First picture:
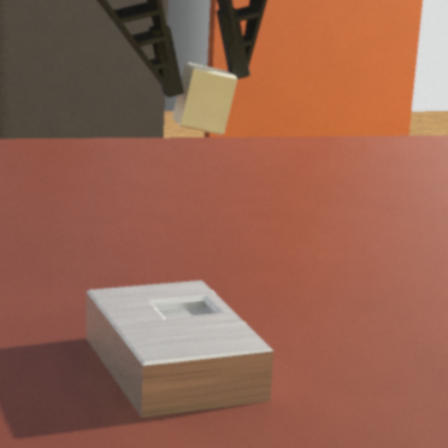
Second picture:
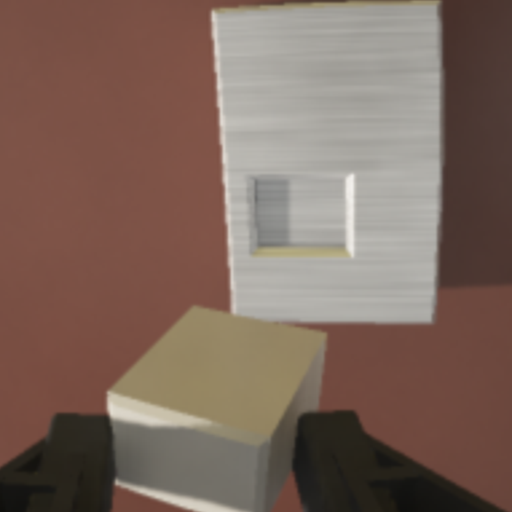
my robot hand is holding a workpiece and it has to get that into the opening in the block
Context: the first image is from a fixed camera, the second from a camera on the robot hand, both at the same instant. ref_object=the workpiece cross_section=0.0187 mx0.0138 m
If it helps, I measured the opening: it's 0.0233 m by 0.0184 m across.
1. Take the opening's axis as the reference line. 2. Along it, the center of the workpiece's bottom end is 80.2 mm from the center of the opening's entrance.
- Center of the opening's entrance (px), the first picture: (185, 306)
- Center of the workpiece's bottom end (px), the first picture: (197, 127)
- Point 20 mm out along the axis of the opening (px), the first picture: (187, 262)
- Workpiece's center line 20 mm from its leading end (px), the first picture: (209, 79)
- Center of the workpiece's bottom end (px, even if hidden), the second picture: (257, 360)
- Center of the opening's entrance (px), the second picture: (300, 216)
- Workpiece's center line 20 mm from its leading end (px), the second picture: (198, 445)
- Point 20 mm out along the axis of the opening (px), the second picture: (294, 244)
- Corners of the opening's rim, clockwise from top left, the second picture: (253, 182), (346, 180), (346, 251), (256, 250)
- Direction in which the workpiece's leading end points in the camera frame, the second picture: [0.44, -0.32, 0.84]
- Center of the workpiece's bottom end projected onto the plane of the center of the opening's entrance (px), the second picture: (300, 196)
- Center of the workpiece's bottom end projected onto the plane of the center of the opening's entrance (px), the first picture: (189, 310)
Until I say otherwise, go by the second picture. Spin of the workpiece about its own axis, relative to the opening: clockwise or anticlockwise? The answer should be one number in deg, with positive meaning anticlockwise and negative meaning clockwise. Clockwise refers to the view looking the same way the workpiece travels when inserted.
-5
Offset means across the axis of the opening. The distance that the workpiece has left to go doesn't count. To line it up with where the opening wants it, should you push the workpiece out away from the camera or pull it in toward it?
Push out
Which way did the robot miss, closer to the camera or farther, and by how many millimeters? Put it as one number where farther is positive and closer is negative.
-5.2 mm
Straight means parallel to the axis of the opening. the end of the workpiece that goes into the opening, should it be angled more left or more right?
left
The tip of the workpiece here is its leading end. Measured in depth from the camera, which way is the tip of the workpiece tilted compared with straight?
Toward the camera
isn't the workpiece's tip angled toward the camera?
yes
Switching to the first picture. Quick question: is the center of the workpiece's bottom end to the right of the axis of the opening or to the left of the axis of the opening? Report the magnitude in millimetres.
Right, 1.8 mm
